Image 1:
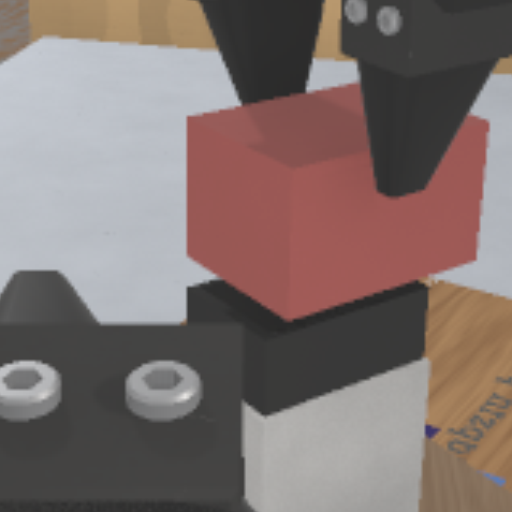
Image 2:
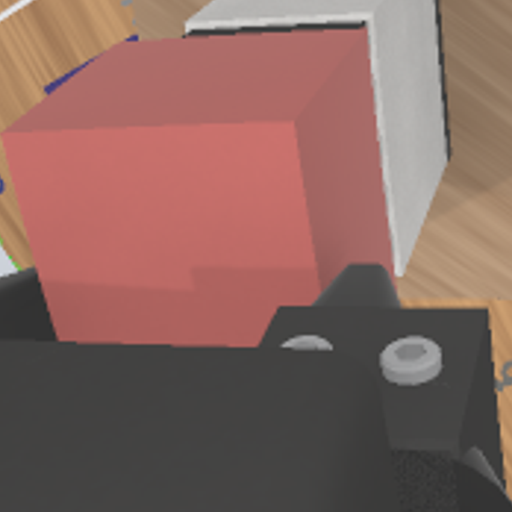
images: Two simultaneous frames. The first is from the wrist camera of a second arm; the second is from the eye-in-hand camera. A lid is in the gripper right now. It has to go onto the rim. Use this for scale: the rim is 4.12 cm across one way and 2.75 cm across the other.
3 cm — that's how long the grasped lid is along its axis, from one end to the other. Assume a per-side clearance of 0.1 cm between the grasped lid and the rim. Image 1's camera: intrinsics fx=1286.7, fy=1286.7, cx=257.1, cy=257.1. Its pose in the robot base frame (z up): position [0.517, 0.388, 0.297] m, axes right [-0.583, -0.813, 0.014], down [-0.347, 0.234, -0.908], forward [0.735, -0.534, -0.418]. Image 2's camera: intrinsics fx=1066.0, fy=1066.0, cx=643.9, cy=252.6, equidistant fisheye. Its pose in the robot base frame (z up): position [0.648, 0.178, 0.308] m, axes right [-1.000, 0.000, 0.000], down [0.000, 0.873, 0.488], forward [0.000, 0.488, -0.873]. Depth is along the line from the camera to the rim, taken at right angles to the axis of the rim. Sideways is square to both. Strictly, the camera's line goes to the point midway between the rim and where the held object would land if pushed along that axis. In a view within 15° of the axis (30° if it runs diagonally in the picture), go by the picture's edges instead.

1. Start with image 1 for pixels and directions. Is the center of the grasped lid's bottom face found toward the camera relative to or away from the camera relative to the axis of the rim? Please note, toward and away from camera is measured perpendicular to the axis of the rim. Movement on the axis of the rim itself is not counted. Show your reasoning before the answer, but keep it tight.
Image 1: leading end at x=332, y=259, rim at x=308, y=287
Image 2: leading end at x=264, y=206, rim at x=259, y=204
Let g be the gap along the axis, d the offset away from image 1's camera, and s the offset to the right in image 1
s ≈ 4.6 mm
In image 1 it looks 5.6 mm out along the axis: 0.9 g + 0.44 d = 5.6
In image 2 it looks 0.7 mm across the axis (right is positive): -1.0 d - 0.02 s = 0.7
Solving: g = 6.6 mm, d = -0.8 mm
So: Toward
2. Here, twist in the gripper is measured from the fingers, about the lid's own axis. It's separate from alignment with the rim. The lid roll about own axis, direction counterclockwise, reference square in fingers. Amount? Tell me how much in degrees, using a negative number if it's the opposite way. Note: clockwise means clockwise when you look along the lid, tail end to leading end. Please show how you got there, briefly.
Across its leading end, its midline runs from x=235, y=288 to x=419, y=234
Square in the fingers, that would run from x=235, y=288 to x=419, y=234
So it's rolled about 0°
So: 0
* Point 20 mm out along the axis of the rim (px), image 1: x=311, y=196
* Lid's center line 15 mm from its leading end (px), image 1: x=335, y=190
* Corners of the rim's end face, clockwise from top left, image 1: x=186, y=287, x=344, y=241, x=429, y=286, x=266, y=340
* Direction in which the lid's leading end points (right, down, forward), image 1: [-0.02, 0.91, 0.42]
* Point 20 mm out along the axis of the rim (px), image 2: x=209, y=278
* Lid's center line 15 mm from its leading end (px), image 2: x=226, y=263
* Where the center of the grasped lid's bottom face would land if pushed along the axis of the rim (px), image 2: x=279, y=184
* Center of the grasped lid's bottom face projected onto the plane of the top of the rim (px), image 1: x=330, y=289
